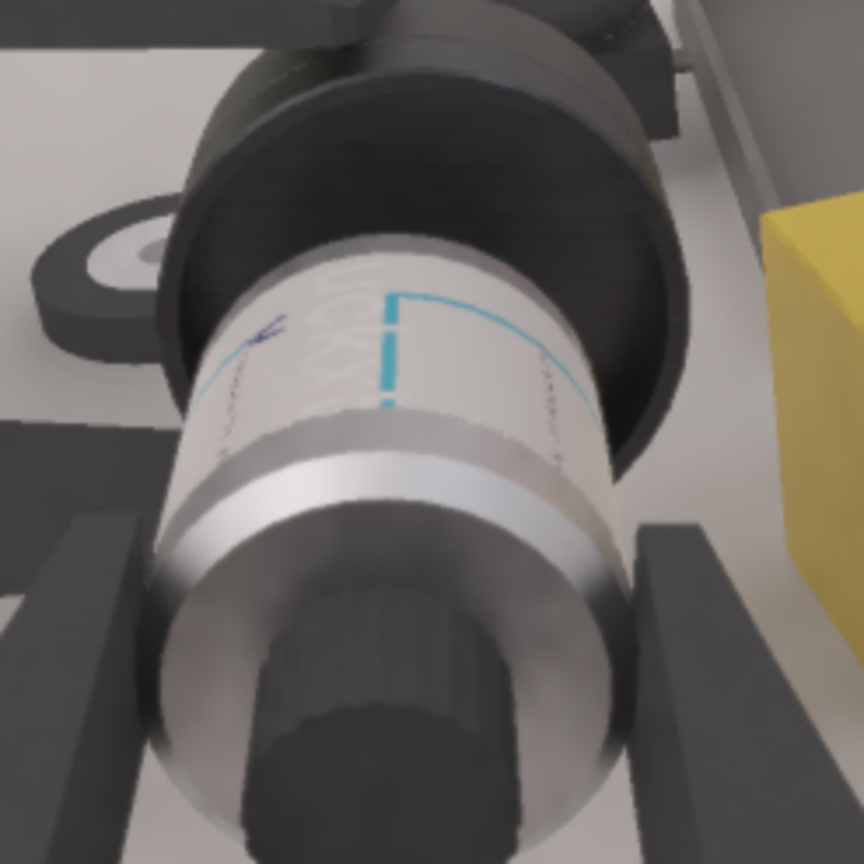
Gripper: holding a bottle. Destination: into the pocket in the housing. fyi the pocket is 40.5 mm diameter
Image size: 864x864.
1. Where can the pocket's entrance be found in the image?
[422, 326]
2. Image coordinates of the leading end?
[395, 411]
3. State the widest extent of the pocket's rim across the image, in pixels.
490 px
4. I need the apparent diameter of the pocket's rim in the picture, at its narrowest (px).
445 px
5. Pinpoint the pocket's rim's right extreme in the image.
[668, 331]
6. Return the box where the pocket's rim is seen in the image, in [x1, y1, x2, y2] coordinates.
[179, 93, 667, 539]
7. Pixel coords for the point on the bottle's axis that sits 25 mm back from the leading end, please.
[389, 576]
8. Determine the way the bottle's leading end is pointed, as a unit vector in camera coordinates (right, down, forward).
[0.02, -0.36, 0.93]
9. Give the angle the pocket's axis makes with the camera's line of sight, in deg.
24°
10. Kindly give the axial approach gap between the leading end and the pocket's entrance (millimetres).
8.8 mm
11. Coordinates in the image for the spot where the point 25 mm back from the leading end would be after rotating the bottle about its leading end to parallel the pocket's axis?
[390, 576]
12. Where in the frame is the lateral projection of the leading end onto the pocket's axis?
[422, 372]
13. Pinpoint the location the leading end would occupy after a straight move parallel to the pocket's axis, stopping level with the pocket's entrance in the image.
[397, 363]
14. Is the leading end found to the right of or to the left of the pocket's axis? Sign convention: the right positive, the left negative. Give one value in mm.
-2.1
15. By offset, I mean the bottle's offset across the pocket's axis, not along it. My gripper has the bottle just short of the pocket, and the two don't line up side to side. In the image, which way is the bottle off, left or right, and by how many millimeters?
Left, 2.1 mm
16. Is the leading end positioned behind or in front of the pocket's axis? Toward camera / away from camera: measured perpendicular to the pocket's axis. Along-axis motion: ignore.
Behind
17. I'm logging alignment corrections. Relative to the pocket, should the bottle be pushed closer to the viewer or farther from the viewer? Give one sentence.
It should be pushed closer to the viewer.
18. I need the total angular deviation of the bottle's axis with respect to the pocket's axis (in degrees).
0°
